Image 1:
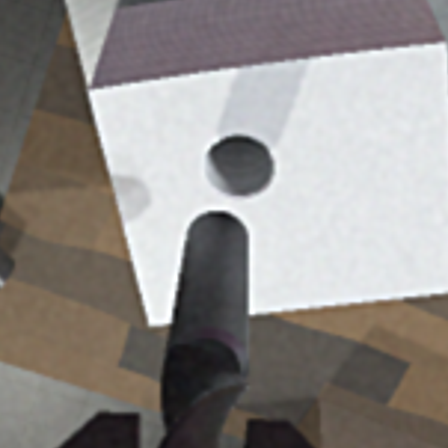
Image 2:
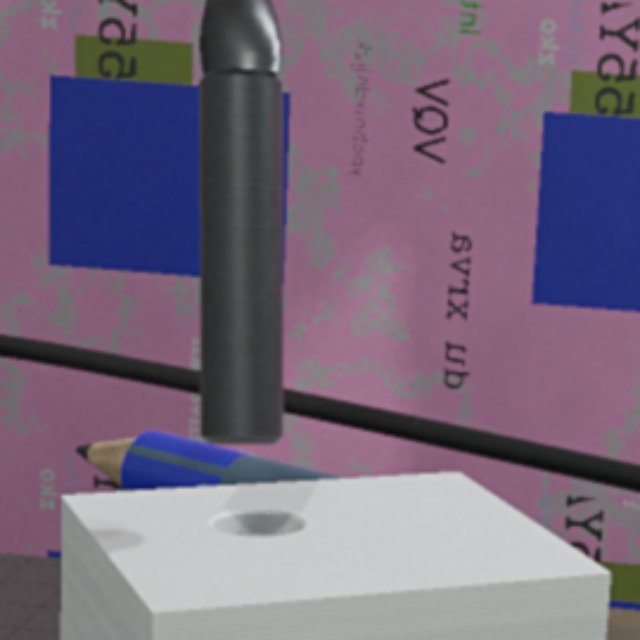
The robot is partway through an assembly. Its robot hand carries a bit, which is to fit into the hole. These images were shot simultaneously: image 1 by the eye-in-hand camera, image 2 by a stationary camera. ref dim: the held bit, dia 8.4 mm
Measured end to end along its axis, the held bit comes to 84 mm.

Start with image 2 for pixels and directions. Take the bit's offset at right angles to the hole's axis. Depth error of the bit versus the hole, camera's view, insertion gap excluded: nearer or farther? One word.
nearer
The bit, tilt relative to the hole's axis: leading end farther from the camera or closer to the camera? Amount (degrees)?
13.7 degrees closer
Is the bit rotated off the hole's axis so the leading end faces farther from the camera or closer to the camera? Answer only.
closer
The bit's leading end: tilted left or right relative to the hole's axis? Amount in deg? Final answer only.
1.8 degrees right
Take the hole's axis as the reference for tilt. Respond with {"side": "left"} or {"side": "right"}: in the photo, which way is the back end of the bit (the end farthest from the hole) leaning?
{"side": "left"}
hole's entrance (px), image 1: [238, 167]
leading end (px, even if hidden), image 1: [217, 238]
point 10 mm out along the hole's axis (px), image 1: [237, 205]
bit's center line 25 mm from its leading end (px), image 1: [210, 315]
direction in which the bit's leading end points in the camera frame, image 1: [0.07, -0.44, 0.89]
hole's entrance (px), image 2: [257, 522]
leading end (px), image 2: [242, 444]
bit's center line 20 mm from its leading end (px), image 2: [241, 248]
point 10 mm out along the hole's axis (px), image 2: [260, 431]
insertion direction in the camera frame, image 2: [-0.07, 0.97, 0.23]
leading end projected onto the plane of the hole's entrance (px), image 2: [239, 537]
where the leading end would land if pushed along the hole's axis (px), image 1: [219, 199]
